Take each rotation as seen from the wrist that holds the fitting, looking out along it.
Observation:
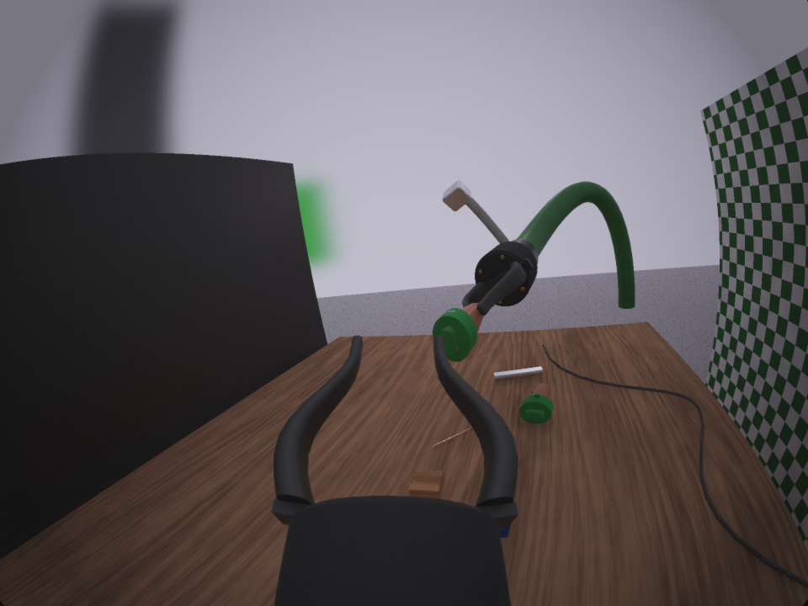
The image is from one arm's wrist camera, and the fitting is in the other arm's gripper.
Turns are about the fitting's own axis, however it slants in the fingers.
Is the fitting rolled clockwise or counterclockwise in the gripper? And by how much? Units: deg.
27° counterclockwise
